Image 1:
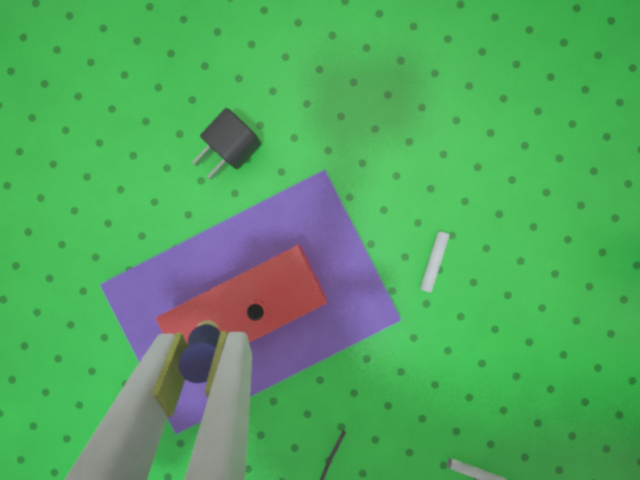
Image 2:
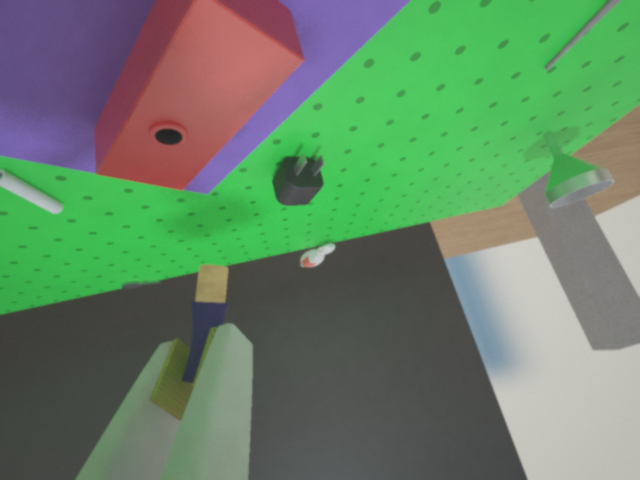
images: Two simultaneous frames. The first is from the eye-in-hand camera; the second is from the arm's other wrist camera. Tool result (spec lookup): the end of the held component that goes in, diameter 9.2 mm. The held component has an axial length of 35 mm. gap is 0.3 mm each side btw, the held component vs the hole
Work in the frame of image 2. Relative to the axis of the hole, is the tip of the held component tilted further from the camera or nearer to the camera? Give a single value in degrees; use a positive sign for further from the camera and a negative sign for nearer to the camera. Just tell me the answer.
-10.0
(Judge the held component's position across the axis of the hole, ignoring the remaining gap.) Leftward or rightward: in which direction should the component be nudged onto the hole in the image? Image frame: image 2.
Leftward
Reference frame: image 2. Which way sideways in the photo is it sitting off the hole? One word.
right
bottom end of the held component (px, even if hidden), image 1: (206, 331)
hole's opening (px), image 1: (255, 312)
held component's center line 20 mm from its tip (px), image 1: (203, 347)
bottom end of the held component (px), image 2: (214, 266)
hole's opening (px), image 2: (168, 137)
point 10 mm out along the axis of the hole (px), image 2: (171, 159)
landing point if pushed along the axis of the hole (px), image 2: (194, 134)
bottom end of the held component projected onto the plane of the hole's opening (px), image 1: (240, 304)
